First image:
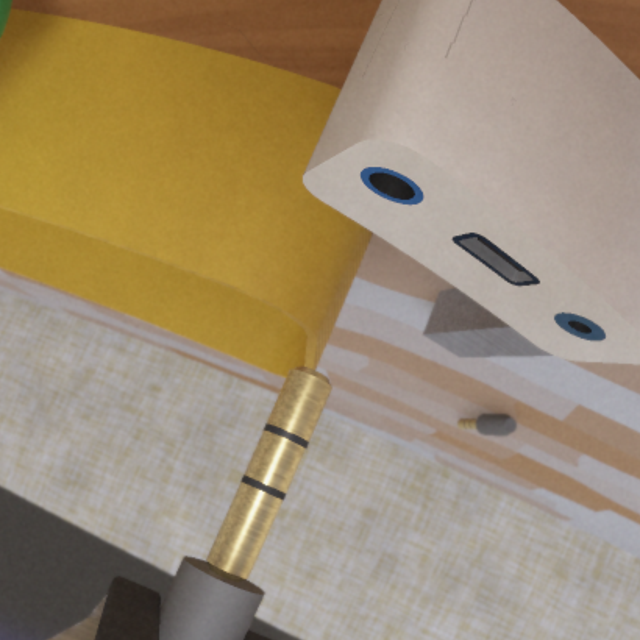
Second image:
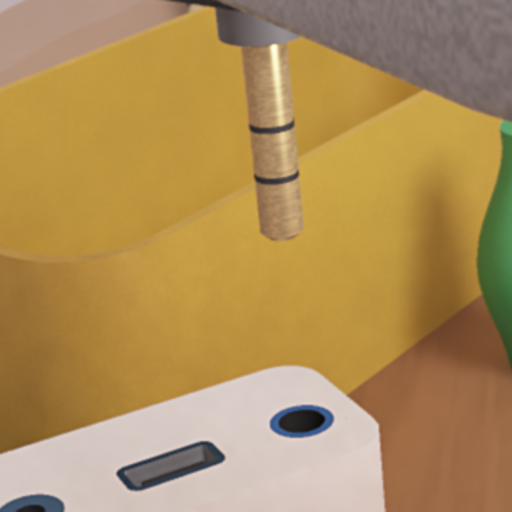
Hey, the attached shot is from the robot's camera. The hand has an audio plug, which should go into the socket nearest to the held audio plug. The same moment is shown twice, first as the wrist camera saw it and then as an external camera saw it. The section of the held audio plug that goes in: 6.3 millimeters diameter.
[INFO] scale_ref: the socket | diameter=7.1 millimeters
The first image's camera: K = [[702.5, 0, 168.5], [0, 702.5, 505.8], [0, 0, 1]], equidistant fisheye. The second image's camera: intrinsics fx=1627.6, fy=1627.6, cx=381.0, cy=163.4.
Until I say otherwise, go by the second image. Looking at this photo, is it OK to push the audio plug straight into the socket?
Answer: Yes. It's lined up and straight, so slide it straight in.
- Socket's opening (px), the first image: (391, 186)
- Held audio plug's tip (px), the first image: (313, 372)
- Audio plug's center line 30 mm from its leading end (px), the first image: (224, 575)
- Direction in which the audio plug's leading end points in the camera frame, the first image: [0.40, -0.91, -0.08]
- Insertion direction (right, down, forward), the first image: [0.40, -0.91, -0.08]
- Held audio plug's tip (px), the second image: (282, 235)
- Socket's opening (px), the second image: (301, 421)
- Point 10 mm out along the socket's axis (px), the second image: (296, 361)
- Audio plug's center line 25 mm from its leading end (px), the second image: (266, 68)
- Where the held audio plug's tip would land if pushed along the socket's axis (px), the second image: (300, 420)
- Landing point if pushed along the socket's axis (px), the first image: (391, 186)
